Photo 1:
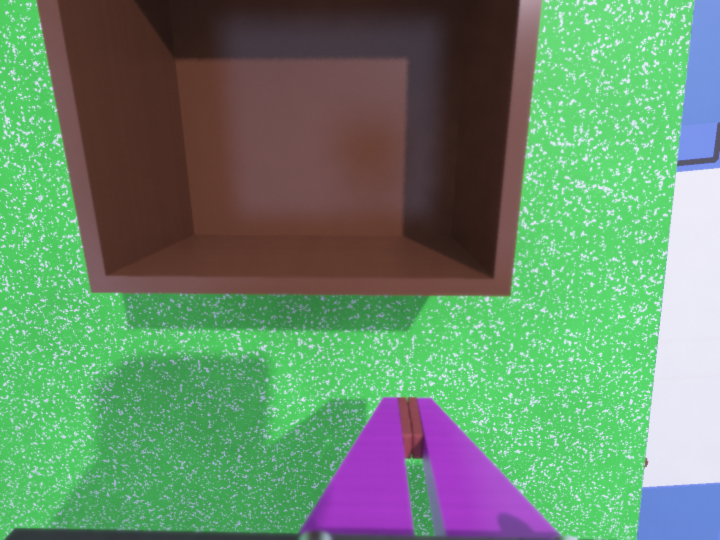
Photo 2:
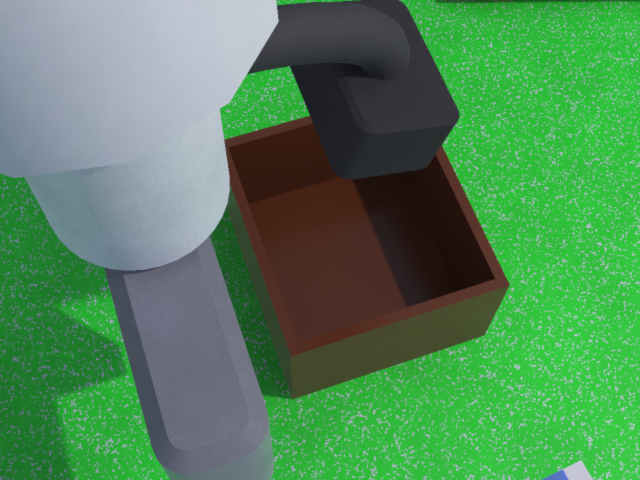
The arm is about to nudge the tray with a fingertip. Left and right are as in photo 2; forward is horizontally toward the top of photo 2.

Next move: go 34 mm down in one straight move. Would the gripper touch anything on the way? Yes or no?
No
